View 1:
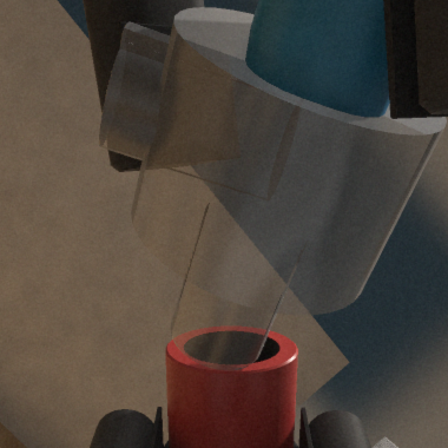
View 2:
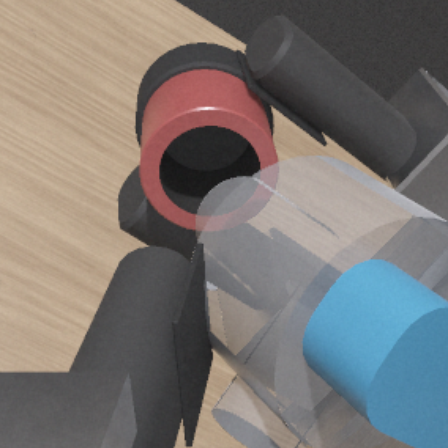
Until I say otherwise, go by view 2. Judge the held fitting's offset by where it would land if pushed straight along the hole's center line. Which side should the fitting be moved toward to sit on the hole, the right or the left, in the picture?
left

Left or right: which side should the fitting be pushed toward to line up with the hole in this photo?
left

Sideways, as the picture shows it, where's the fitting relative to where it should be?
Too far right

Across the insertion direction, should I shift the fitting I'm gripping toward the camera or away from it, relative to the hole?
I should shift it toward the camera.

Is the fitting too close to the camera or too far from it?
Too far

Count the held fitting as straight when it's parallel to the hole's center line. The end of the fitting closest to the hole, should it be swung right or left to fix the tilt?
It should be swung right.

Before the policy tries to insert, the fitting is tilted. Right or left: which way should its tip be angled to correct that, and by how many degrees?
Right, 24 degrees
